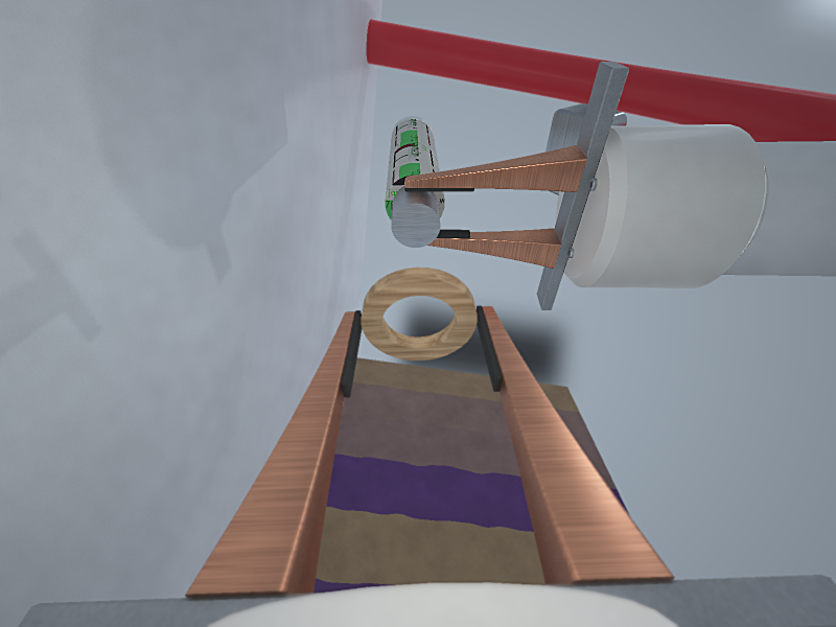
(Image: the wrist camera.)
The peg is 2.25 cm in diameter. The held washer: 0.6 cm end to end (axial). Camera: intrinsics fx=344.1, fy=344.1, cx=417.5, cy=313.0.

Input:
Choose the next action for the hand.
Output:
It's lined up and straight, so push it straight on.
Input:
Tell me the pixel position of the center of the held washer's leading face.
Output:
[418, 312]
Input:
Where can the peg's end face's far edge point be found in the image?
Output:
[416, 247]
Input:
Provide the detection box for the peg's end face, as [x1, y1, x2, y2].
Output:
[391, 203, 440, 247]
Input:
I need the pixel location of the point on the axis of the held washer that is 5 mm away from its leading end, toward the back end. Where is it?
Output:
[419, 322]
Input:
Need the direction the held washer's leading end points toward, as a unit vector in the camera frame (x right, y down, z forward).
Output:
[-0.03, -0.69, 0.73]
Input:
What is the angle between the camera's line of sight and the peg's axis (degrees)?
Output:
29 degrees
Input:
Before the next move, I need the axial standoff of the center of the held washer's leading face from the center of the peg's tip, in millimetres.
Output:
56.8 mm
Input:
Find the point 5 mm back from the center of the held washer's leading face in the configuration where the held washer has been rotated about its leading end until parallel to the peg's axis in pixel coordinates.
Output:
[419, 322]
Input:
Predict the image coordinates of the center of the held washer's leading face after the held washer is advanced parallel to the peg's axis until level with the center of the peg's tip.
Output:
[415, 227]
